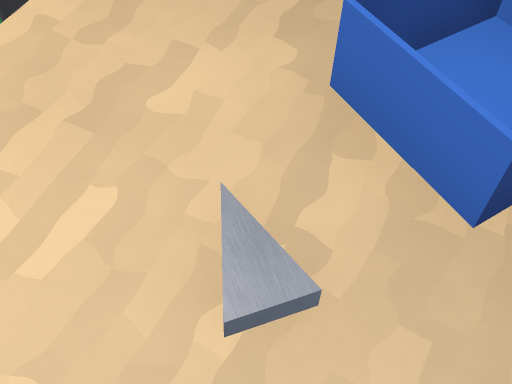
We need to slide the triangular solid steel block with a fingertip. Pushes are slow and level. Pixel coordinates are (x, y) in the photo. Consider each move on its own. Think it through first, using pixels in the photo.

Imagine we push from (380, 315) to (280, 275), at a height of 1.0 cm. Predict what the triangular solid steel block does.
Center of mass: (253, 268)
The line of the push goes through the center of mass.
That leaves almost no lever to turn it.
Answer: It slides along with almost no turn.

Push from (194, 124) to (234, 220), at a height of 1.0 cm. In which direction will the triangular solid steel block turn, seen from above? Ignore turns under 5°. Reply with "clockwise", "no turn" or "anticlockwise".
Center of mass: (253, 268)
The line of the push goes through the center of mass.
That leaves almost no lever to turn it.
Answer: no turn
